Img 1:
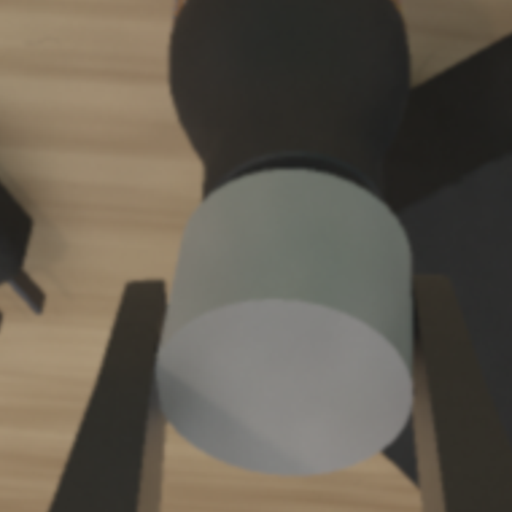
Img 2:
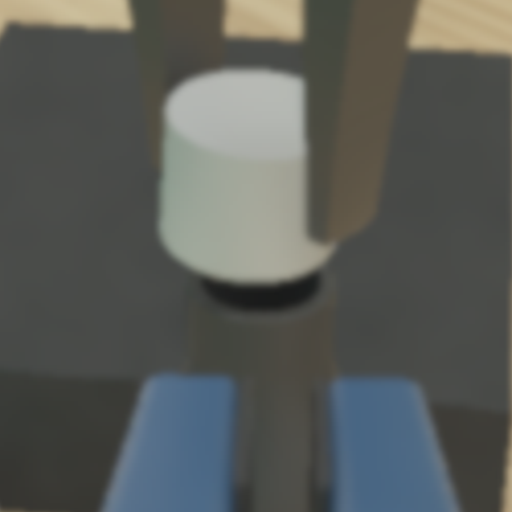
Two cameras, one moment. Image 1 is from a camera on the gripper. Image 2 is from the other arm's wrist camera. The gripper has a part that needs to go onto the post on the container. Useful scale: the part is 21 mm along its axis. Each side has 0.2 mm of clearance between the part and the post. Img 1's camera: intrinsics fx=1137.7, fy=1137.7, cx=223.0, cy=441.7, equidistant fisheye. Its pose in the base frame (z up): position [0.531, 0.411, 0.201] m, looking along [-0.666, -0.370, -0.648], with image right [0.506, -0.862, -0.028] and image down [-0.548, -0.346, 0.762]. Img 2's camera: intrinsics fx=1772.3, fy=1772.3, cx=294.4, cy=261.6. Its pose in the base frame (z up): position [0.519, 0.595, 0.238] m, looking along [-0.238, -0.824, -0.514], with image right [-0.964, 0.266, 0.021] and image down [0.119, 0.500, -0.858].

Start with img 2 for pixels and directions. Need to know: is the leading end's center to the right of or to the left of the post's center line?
left
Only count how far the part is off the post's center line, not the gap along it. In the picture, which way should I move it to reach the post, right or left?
right
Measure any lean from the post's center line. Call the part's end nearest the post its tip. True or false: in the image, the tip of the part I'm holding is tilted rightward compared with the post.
False
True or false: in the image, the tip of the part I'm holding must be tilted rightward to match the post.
True
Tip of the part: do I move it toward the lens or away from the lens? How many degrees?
Toward the lens, 3°
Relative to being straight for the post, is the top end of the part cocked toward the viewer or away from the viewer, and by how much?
Toward the viewer, 3°
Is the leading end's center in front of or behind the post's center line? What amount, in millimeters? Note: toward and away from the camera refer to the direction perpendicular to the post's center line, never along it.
2.6 mm in front
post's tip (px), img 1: (294, 230)
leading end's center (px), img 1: (295, 260)
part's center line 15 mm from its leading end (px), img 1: (286, 351)
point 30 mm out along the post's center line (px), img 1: (299, 405)
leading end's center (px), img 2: (247, 233)
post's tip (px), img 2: (261, 279)
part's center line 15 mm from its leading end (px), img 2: (254, 150)
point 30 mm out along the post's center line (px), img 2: (263, 111)
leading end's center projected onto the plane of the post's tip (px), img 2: (247, 287)
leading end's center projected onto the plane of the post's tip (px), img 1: (293, 208)
